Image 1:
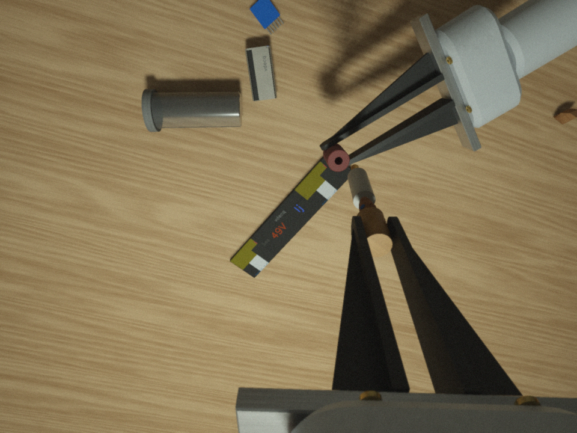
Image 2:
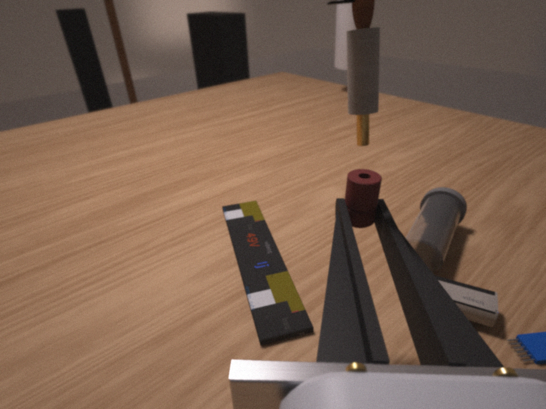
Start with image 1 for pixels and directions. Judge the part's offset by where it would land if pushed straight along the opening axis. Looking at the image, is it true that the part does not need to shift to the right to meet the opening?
Yes
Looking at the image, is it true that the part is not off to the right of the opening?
No
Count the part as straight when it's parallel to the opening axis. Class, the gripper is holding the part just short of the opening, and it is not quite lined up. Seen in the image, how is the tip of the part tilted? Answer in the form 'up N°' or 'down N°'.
up 9°
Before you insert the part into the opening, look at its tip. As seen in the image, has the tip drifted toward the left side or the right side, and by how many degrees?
The right side, 4 degrees
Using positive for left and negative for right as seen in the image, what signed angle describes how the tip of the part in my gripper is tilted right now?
-4°
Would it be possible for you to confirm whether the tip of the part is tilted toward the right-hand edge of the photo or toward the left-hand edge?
It is tilted toward the right-hand edge.
